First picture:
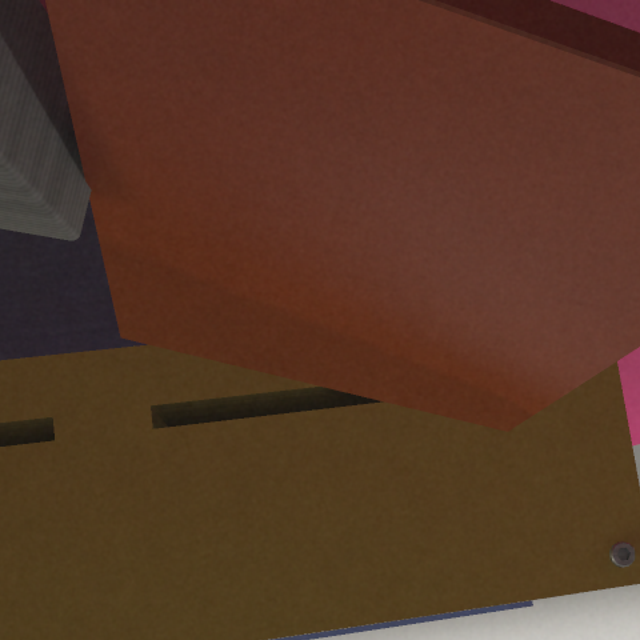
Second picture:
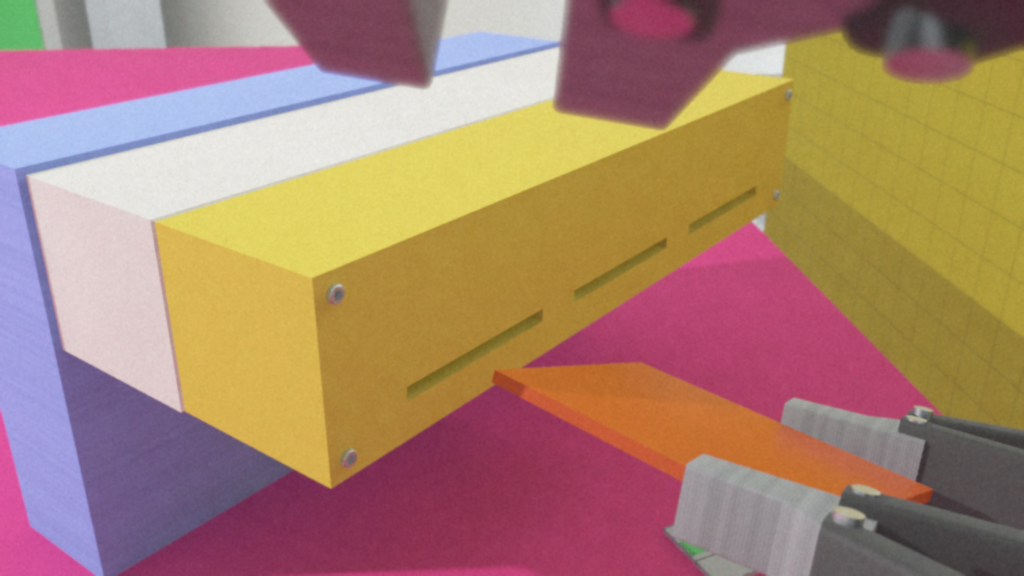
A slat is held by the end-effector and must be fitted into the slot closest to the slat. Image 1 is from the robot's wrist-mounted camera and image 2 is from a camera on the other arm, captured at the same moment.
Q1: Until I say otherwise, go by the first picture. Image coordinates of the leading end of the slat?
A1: [325, 377]
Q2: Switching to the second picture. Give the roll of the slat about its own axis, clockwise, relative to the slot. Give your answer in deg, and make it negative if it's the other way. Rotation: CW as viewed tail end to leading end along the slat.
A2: +19
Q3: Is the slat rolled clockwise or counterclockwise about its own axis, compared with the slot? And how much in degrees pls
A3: Clockwise, 19 degrees
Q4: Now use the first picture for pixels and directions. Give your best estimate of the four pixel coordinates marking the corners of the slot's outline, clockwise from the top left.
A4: [150, 405], [475, 368], [479, 390], [152, 429]
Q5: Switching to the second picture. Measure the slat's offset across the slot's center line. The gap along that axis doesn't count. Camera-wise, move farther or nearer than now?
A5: Farther
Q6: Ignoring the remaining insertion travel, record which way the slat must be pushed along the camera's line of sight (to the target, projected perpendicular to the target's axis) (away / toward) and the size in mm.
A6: Away, 3.3 mm
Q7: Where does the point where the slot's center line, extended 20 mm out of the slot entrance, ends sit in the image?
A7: [541, 374]
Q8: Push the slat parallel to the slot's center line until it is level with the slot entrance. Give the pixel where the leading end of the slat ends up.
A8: [477, 337]
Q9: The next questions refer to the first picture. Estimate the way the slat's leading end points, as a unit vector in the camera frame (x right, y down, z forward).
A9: [-0.26, 0.16, 0.95]
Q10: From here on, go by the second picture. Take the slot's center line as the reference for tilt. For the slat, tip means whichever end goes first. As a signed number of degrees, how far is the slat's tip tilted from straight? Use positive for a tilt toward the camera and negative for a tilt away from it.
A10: -8°
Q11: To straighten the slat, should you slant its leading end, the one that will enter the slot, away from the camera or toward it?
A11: toward
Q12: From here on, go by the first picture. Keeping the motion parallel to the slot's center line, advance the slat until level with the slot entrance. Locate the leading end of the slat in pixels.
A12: [327, 422]
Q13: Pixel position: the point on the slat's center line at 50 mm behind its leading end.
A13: [406, 224]
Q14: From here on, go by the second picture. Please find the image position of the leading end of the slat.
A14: [571, 371]
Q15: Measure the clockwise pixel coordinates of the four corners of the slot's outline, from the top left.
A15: [406, 387], [542, 308], [542, 321], [407, 401]
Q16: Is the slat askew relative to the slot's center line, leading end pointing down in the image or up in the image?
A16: Up
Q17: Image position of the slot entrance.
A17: [480, 351]
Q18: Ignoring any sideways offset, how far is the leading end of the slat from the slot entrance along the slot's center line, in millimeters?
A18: 29.7 mm
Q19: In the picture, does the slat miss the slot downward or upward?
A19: It misses upward in the picture.
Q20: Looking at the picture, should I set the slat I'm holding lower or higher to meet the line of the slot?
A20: lower
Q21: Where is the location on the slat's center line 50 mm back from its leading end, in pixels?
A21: [746, 453]
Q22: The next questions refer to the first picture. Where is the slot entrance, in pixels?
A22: [318, 398]
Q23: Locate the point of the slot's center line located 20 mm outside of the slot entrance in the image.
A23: [315, 366]
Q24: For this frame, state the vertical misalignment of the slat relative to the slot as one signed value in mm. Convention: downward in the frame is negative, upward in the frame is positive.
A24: -4.4 mm
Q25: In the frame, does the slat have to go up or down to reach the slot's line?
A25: It has to go up in the frame.
